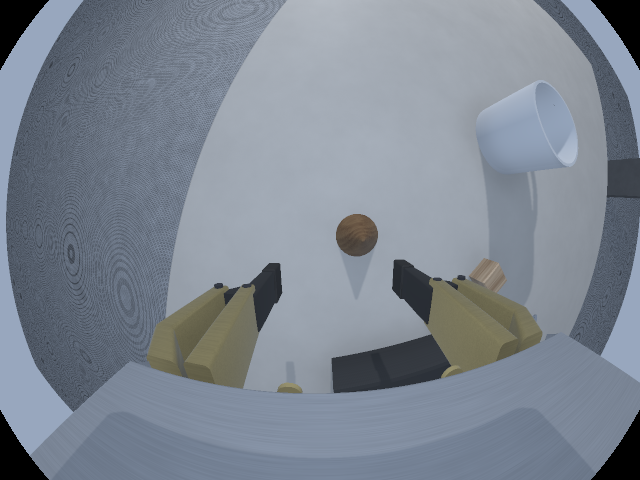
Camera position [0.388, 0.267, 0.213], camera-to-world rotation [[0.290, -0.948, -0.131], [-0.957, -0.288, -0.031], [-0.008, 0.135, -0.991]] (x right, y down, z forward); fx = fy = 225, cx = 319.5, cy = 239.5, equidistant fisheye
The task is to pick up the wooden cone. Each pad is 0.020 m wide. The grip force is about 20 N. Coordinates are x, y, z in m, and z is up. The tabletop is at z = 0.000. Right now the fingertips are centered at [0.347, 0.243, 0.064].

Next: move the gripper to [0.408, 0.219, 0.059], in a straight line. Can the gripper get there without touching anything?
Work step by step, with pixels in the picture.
Path of the gripper's tip: [337, 277] to [395, 203]
Height above the table: 0.064 m to 0.059 m
Nothing is in the way.
Answer: Yes

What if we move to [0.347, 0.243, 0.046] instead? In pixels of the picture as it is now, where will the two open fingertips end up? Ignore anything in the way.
[285, 271] and [386, 268]

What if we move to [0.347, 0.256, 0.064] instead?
[264, 273] and [376, 270]

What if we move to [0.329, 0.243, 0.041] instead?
[280, 290] and [377, 287]

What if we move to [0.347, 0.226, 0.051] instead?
[305, 279] and [406, 275]
